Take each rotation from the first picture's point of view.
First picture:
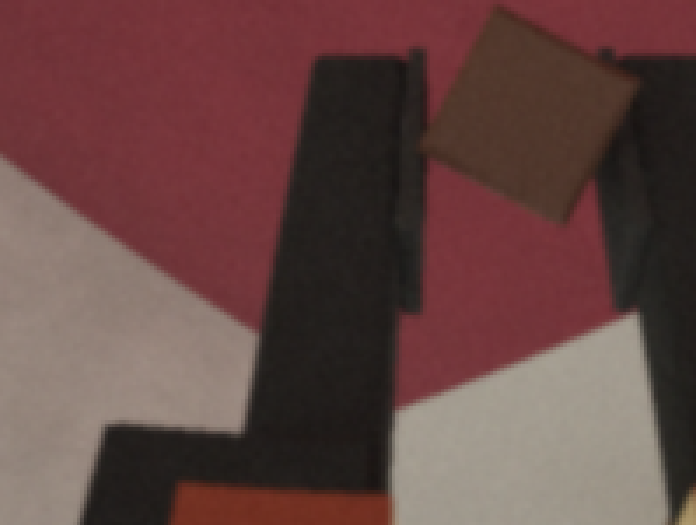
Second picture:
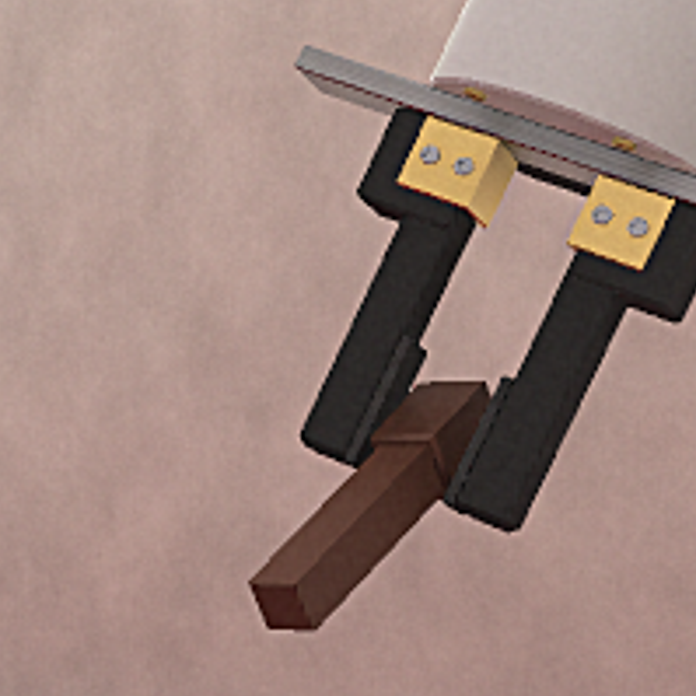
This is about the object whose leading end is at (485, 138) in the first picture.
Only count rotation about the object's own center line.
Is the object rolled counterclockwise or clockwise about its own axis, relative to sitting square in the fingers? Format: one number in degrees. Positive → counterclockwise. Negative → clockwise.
-28.2

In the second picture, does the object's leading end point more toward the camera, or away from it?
toward

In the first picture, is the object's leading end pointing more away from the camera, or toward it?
away
